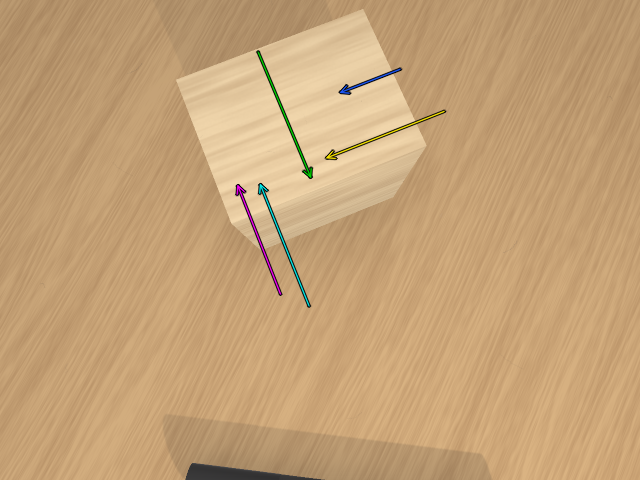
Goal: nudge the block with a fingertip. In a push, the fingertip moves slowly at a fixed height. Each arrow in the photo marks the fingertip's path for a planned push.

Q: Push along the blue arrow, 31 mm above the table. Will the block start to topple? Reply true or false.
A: false
